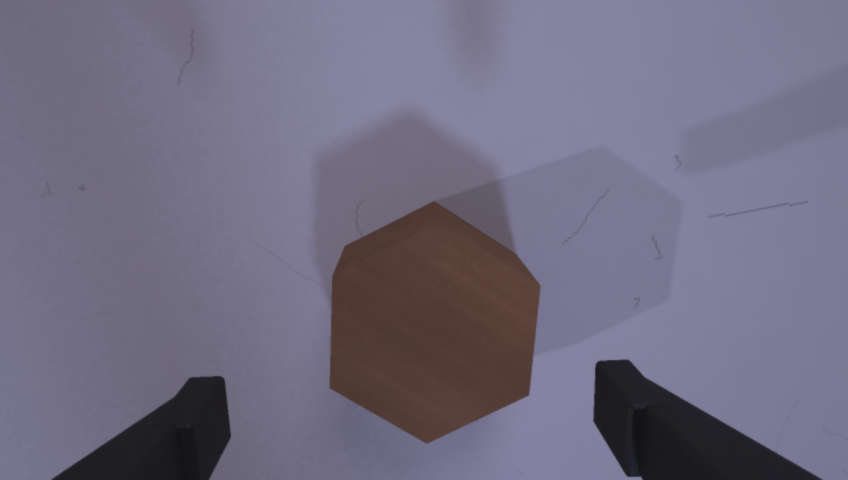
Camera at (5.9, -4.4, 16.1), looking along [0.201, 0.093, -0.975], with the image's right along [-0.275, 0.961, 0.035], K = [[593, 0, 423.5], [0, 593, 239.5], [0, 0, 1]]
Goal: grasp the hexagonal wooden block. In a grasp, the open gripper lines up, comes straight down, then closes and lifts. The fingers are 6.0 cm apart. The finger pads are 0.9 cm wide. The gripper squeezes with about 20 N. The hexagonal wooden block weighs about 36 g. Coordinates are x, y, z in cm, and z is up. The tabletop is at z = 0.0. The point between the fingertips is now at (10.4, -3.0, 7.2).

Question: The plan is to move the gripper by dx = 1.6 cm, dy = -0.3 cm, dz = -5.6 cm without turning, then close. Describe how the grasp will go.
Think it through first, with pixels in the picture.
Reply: Open fingertips: (264, 353) and (493, 343)
Their height above the table: 1.5 cm
Way in: a finger hits the hexagonal wooden block at (506, 388).
Answer: A finger hits the hexagonal wooden block on the way in.

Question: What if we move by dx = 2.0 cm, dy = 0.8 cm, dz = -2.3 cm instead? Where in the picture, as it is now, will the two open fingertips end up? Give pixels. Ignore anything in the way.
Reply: (279, 443) and (563, 431)

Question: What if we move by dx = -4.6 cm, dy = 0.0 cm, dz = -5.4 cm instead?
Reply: (334, 122) and (586, 115)

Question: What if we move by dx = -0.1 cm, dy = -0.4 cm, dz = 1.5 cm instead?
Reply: (170, 450) and (604, 431)
